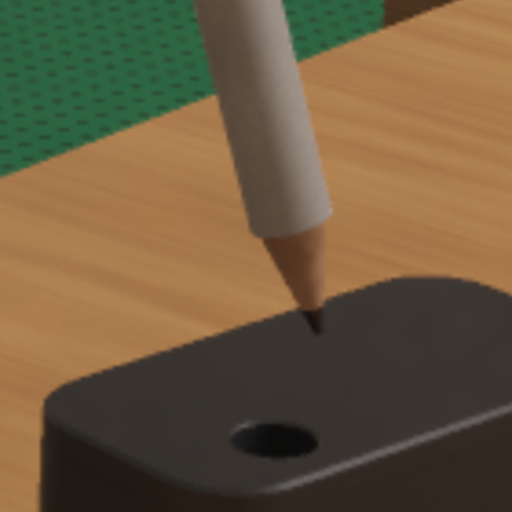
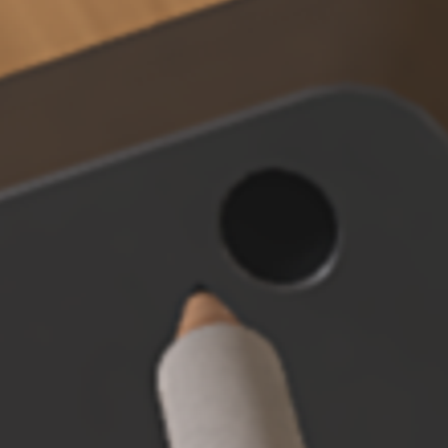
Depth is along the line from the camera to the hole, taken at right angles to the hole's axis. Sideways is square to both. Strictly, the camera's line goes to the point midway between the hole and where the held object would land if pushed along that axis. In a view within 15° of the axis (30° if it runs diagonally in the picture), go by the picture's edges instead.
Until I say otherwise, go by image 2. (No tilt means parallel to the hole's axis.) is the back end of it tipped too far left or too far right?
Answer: right

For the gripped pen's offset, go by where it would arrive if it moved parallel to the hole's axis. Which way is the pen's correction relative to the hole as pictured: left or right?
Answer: Right

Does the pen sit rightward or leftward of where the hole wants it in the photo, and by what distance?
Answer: Leftward, 4.6 mm

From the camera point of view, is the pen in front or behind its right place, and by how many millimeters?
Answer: Behind, 3.1 mm

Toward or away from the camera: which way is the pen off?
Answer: Away from the camera

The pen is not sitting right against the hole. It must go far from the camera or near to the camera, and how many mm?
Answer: Near to the camera, by 3.1 mm.

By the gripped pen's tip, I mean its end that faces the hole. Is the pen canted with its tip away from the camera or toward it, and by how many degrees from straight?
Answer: Tip toward the camera, 3°
